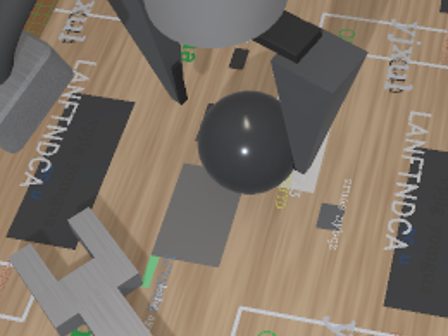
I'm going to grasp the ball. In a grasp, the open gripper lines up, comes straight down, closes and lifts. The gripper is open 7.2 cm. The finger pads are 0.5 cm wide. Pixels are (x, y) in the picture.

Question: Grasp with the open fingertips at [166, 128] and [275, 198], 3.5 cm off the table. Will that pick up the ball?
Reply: No
